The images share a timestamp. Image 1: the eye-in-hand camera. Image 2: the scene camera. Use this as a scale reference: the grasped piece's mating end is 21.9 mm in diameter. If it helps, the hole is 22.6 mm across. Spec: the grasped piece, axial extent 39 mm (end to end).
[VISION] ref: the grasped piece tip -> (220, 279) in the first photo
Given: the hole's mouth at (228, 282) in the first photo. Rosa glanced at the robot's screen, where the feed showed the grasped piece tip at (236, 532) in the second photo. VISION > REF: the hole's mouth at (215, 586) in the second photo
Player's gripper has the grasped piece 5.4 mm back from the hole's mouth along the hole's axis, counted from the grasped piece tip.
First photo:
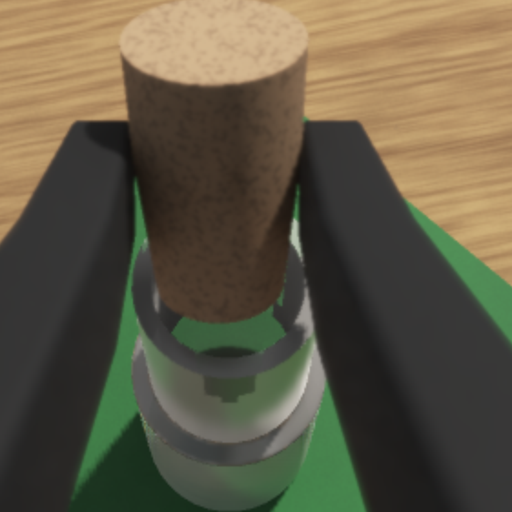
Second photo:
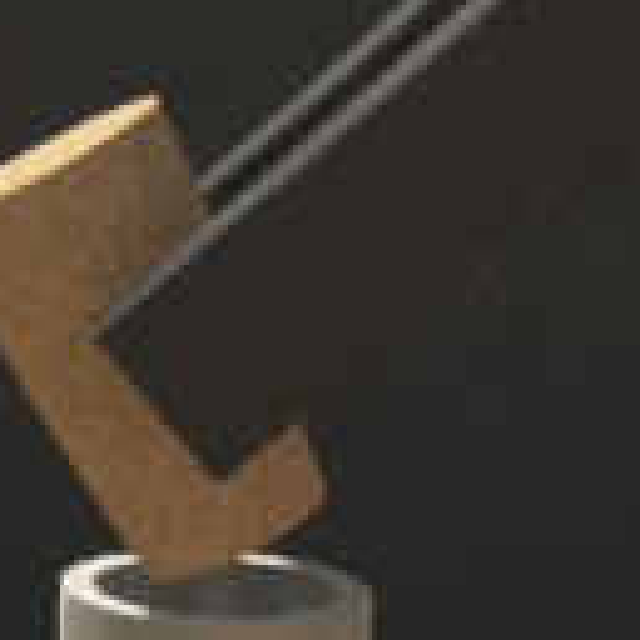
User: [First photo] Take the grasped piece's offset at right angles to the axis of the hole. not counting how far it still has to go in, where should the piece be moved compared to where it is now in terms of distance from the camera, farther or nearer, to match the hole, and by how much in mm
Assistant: farther, 1.7 mm
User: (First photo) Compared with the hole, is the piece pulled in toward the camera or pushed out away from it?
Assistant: Pulled in
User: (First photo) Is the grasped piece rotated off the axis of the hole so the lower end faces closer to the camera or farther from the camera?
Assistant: closer
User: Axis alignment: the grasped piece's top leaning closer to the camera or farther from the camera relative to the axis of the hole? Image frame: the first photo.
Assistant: farther
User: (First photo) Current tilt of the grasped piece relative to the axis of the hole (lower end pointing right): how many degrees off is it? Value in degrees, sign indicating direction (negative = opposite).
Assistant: +1
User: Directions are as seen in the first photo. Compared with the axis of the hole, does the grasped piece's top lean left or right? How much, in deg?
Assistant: left, 1°
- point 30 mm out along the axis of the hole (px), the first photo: (228, 195)
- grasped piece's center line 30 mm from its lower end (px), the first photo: (215, 97)
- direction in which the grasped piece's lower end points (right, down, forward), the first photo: [0.02, 0.85, 0.52]
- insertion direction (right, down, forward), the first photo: [0.01, 0.49, 0.87]
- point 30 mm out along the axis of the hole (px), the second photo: (229, 262)
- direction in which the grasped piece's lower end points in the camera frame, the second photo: [0.48, 0.87, 0.13]
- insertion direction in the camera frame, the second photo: [-0.01, 0.98, 0.19]
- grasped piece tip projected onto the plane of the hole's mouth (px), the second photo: (234, 590)
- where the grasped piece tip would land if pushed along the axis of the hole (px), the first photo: (220, 293)
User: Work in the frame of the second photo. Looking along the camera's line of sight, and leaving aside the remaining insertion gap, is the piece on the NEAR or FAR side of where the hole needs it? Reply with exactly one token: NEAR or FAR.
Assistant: NEAR
